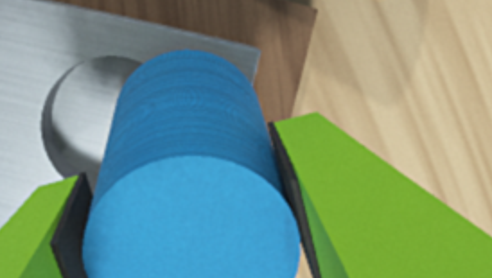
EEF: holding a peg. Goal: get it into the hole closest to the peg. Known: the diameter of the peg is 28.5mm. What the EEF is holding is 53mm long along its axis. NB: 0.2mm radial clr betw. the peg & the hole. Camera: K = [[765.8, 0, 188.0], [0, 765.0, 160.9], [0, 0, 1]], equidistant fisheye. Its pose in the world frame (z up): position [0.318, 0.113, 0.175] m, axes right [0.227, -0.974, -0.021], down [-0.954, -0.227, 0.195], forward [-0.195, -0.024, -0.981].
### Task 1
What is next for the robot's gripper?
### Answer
Swing the peg's rear end 11 degrees toward the top of the picture, pivoting on its leading end. Move the peg 15.2 mm to the left and 1.9 mm toward the bottom of the picture. Then slide it straight in.

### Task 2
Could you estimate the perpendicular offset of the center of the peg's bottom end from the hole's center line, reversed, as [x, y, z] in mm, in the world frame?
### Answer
[-5.3, 14.4, 0.0]

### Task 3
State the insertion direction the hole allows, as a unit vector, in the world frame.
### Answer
[0.00, 0.00, -1.00]

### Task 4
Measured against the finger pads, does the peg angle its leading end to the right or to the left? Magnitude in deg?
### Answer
right, 1 degree

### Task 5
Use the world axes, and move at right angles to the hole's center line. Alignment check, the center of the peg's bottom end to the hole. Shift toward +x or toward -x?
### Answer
-x

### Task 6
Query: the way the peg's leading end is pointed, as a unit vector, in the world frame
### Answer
[0.18, 0.08, -0.98]

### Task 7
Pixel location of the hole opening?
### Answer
[111, 128]

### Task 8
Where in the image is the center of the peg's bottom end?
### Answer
[187, 121]

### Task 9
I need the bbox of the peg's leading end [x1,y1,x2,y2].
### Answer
[114, 49, 260, 187]

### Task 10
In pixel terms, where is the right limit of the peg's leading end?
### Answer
[260, 120]

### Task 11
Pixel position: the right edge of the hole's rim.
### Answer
[183, 128]

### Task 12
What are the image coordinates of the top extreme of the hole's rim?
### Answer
[110, 55]

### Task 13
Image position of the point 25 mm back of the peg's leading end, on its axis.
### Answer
[189, 172]

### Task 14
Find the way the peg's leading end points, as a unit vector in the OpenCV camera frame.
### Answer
[-0.01, -0.38, 0.92]

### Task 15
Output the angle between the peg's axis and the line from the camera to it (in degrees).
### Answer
20 degrees

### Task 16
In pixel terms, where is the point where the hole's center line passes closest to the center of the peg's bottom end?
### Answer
[109, 130]

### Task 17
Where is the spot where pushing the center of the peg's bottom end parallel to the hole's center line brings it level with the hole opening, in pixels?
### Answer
[187, 118]

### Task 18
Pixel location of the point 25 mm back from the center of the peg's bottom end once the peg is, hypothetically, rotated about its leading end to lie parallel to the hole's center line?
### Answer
[184, 143]
